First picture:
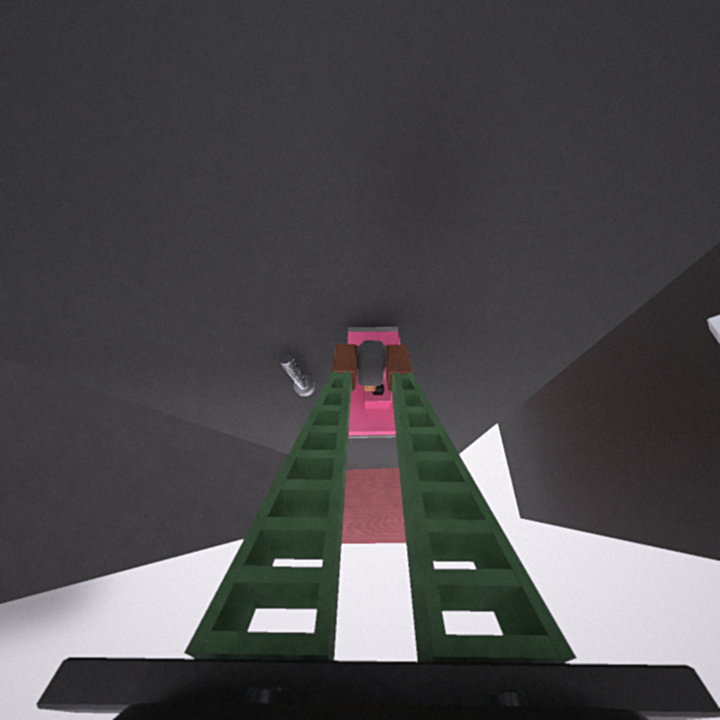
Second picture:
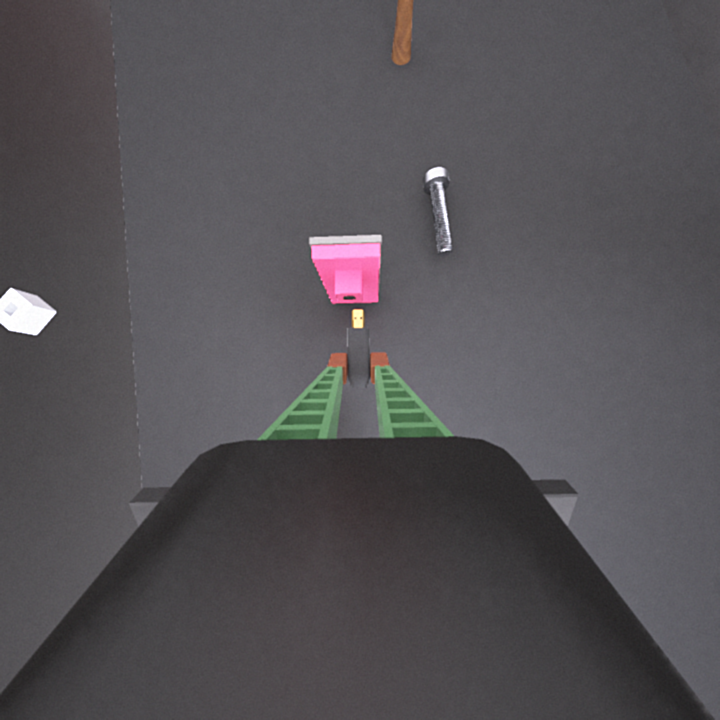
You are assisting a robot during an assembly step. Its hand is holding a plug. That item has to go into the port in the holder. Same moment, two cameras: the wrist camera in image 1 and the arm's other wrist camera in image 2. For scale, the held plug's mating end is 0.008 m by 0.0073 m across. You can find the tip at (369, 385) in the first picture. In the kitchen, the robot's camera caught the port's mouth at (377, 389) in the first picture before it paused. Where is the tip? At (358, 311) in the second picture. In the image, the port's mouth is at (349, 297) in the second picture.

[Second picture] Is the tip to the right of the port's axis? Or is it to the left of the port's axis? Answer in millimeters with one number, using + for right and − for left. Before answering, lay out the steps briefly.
Tip at (358, 311), port at (349, 297)
Gap along the axis ≈ 9.6 mm
Pushed straight in, it lands at (357, 297)
Its miss has a component of 8.5 px right
Scale that way ≈ 1.52 px/mm
Offset = 8.5 / 1.52 = 5.6 mm
Answer: 5.6
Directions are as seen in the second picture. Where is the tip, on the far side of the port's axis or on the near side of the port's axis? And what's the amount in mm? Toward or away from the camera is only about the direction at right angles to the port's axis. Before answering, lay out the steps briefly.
The second picture: tip at (358, 311), port at (349, 297)
The first picture: tip at (369, 385), port at (377, 389)
Let g be the gap along the axis, d the offset away from the second picture's camera, and s the offset to the right in the second picture
s ≈ 5.6 mm
In the second picture it looks 8.6 mm out along the axis: 0.94 g + 0.34 d - 0.01 s = 8.6
In the first picture it looks 1.7 mm out along the axis: 0.35 g + 0.93 d - 0.11 s = 1.7
Solving: g = 9.6 mm, d = -1.1 mm
Answer: 1.1 mm to the near side
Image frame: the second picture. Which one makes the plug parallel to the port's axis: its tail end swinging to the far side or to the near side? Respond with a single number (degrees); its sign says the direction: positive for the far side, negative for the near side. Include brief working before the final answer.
If it were straight, the plug would be seen about 73° from end-on
It's seen about 73° from end-on
Its tail end leans 73 - 73 = 0°
Answer: 0
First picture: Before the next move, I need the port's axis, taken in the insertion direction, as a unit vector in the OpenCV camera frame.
[-0.01, 0.45, 0.90]
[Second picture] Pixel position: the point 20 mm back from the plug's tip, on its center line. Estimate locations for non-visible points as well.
(358, 341)
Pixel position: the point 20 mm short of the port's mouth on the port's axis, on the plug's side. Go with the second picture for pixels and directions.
(349, 327)
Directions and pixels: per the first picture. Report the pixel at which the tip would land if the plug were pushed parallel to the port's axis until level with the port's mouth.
(369, 391)
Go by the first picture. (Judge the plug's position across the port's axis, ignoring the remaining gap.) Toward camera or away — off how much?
1.6 mm toward the camera.
